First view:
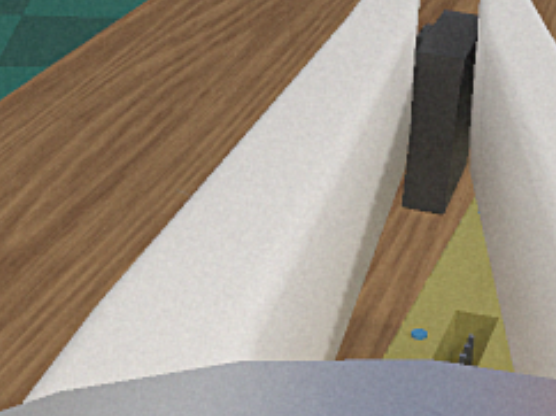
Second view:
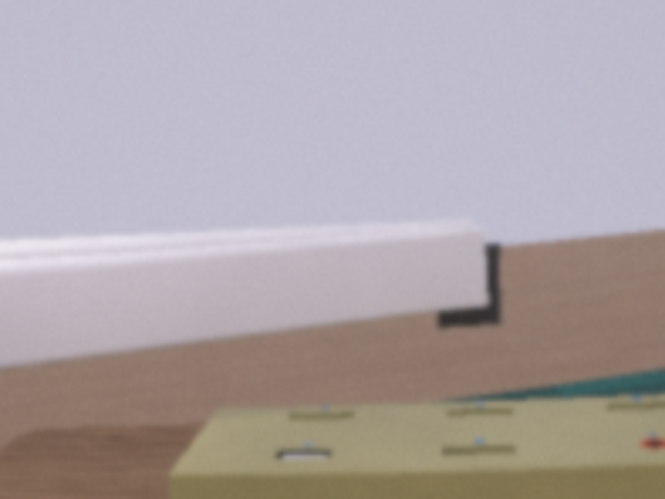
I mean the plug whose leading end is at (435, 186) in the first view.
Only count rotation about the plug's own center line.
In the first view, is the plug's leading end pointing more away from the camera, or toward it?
away
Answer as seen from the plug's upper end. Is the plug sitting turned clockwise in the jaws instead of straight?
yes
